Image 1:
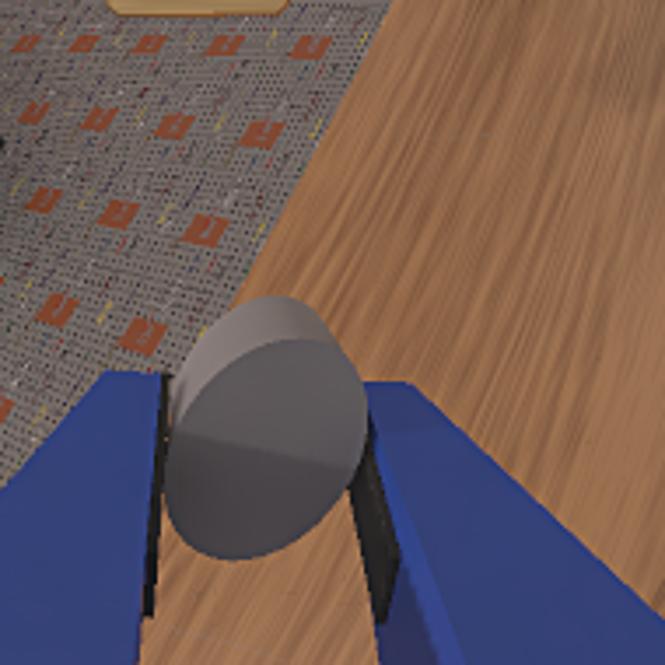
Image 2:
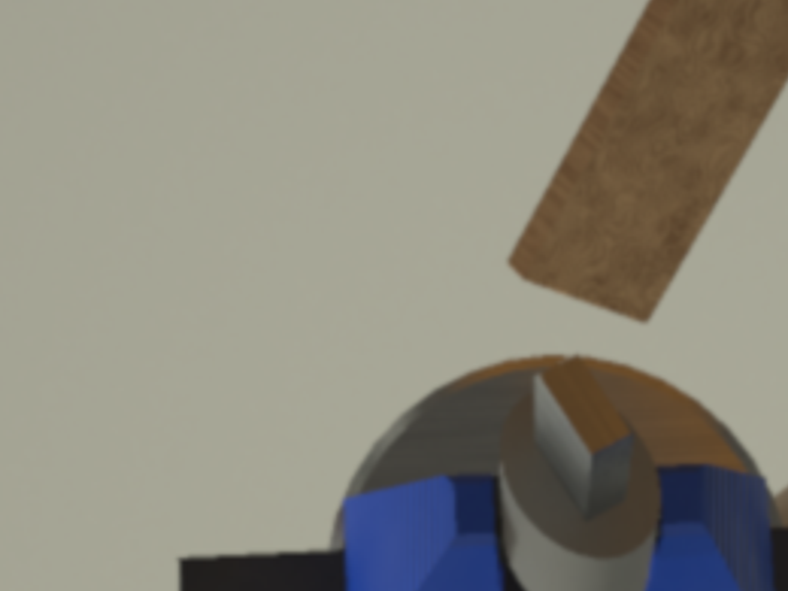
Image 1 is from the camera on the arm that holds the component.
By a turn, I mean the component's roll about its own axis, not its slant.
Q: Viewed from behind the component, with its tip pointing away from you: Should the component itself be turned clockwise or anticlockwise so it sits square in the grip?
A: Anticlockwise
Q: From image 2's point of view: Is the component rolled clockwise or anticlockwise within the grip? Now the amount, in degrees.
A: 28° anticlockwise
